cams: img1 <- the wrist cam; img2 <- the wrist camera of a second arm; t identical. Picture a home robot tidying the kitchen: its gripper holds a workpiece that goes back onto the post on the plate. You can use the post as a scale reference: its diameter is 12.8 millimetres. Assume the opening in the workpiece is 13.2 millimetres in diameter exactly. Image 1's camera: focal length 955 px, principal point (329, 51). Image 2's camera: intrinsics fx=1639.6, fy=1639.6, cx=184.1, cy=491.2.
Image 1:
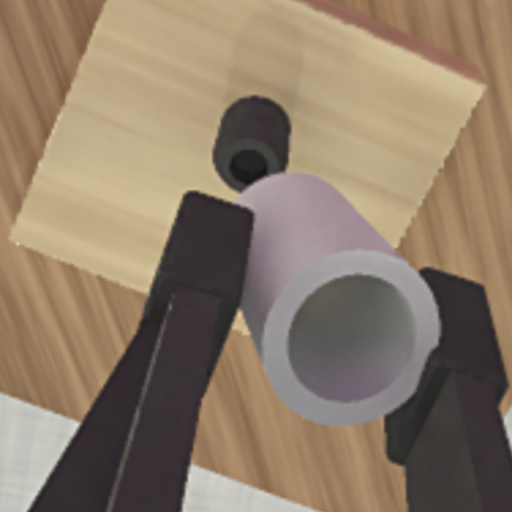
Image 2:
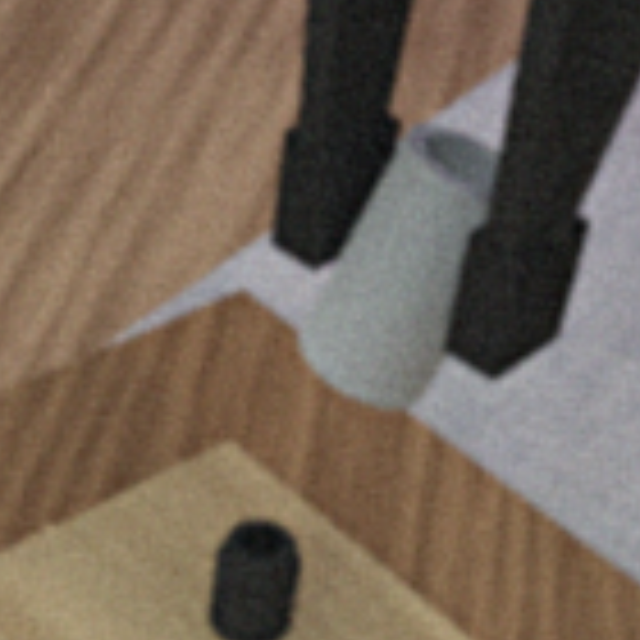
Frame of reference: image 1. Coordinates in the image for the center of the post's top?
(248, 167)

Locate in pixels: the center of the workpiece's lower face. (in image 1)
(288, 240)

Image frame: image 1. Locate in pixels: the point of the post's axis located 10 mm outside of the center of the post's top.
(243, 195)

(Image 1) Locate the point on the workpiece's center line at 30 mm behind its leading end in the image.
(350, 334)

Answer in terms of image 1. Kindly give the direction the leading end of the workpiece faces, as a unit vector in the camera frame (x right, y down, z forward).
[-0.25, -0.12, 0.96]

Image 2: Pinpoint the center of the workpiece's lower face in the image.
(360, 364)

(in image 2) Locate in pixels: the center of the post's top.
(262, 542)

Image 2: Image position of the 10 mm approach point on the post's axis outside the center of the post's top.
(270, 490)

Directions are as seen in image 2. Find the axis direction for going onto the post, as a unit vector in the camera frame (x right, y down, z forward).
[-0.09, 0.74, 0.67]

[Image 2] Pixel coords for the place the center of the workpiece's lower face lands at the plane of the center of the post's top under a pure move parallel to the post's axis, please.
(324, 541)

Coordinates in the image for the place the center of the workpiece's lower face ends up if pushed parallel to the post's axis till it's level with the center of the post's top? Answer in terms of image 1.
(296, 140)

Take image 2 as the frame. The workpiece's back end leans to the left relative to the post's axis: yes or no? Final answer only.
no

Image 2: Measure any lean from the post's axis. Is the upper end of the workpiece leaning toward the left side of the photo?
No

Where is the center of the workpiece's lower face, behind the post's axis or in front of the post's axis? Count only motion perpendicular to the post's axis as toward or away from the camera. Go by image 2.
behind

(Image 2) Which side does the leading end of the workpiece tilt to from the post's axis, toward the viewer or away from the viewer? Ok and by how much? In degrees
toward, 7.0°

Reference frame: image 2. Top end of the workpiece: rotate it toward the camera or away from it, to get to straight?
Toward

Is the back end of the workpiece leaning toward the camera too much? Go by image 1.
Yes
